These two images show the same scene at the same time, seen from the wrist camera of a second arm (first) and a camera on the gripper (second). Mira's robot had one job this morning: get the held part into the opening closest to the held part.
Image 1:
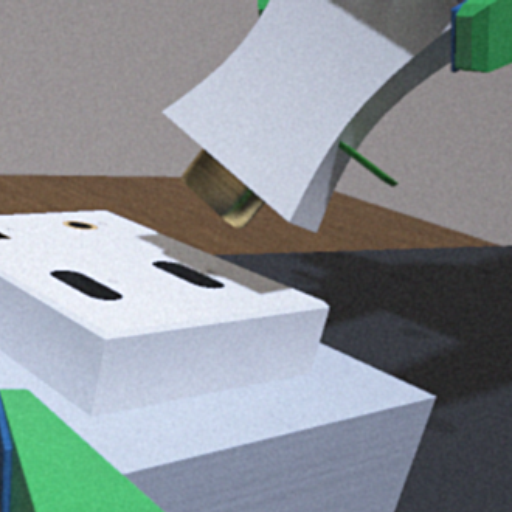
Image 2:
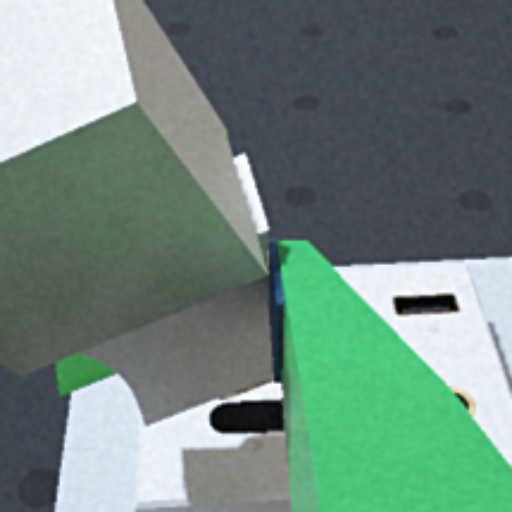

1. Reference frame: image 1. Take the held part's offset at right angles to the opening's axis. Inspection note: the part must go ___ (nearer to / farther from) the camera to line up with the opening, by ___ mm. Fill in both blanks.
Nearer to, 0.9 mm
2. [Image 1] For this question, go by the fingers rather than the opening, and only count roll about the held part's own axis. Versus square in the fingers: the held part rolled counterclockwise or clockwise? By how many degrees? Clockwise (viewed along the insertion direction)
15° counterclockwise
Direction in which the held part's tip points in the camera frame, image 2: [0.31, 0.47, 0.83]
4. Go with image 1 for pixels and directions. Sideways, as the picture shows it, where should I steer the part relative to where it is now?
Further left
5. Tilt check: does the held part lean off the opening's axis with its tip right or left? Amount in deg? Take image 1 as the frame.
27° left
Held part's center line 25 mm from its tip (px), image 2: (194, 312)
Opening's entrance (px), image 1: (187, 274)
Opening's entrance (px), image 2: (256, 416)
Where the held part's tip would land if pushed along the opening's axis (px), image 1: (195, 274)
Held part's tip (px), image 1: (210, 203)
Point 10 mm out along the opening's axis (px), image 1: (198, 224)
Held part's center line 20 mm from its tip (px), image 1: (283, 112)
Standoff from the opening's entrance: 14.3 mm
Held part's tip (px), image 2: (252, 370)
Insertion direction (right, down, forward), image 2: [0.01, 0.77, 0.64]
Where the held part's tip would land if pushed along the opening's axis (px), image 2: (254, 423)
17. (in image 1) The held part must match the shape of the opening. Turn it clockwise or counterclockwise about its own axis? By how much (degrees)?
8° clockwise
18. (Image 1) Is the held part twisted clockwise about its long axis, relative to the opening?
No
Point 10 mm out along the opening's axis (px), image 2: (255, 379)
